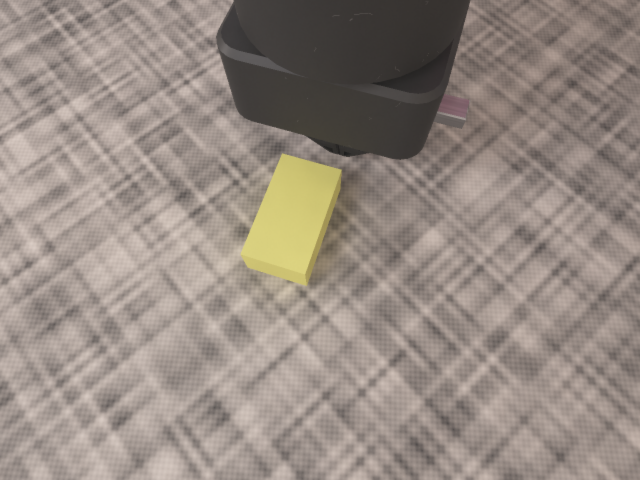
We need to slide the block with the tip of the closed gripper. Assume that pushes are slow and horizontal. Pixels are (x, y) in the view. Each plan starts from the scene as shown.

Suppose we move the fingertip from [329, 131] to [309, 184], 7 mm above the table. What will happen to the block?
It slides along with almost no turn.

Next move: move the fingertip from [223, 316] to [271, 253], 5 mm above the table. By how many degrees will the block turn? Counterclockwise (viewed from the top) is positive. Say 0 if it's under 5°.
0

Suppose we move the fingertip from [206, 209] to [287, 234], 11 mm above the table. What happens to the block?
It slides, and turns counterclockwise by about 30° (seen from above).

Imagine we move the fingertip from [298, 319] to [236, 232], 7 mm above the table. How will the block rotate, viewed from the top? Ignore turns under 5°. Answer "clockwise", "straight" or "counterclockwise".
clockwise

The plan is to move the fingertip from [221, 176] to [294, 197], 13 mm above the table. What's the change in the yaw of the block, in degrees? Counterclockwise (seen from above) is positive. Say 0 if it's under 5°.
-24

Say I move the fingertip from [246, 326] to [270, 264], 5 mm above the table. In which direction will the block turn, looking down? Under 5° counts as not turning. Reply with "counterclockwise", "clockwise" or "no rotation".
no rotation

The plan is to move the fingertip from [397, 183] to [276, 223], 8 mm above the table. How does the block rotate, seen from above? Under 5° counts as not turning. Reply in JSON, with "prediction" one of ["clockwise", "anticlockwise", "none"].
{"prediction": "anticlockwise"}

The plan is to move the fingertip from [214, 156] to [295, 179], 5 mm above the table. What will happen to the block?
It slides, and turns clockwise by about 35° (seen from above).

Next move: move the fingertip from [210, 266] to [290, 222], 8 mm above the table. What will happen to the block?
It slides, and turns counterclockwise by about 35° (seen from above).

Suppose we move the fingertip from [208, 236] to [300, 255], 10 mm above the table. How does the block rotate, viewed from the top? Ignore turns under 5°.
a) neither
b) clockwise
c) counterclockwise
c
